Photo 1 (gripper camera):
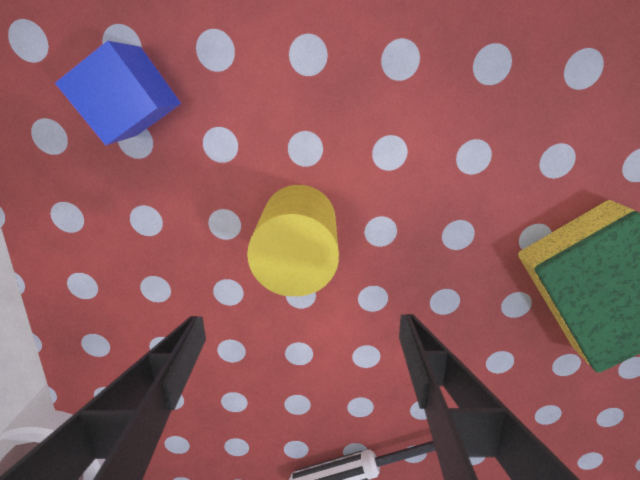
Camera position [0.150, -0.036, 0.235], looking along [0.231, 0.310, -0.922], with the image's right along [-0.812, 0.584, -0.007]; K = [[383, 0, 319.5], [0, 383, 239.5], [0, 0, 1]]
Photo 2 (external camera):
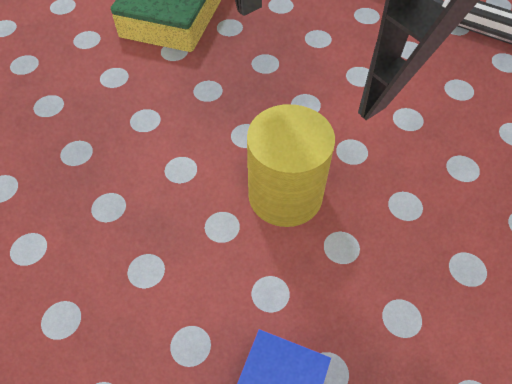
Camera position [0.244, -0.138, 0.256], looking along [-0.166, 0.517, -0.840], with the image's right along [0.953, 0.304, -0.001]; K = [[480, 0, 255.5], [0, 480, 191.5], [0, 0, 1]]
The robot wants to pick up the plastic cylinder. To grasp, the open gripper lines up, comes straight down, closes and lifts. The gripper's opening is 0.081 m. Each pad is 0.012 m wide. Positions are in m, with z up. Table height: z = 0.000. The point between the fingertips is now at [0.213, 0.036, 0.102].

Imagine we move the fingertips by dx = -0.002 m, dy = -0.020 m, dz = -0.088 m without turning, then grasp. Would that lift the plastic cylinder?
Yes.

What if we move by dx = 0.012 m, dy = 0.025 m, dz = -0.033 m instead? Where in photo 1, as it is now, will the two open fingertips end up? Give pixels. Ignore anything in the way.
[237, 334] and [392, 332]

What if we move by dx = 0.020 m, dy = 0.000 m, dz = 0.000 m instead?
[170, 349] and [359, 348]

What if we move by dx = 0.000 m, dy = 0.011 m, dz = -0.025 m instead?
[234, 311] and [401, 309]

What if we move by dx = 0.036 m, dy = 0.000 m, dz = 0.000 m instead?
[143, 367] and [328, 366]
